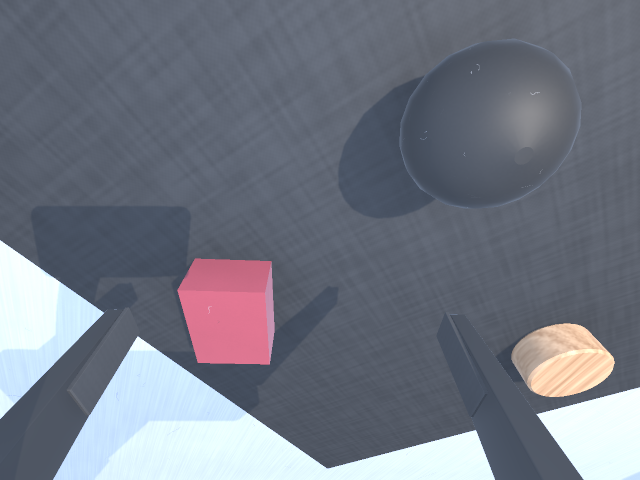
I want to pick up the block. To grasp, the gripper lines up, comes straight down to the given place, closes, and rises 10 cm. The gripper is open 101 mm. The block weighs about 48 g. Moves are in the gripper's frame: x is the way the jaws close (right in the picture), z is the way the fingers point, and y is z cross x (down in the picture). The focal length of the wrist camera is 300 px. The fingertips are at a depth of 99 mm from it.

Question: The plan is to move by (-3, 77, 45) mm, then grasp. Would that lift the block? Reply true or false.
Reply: false
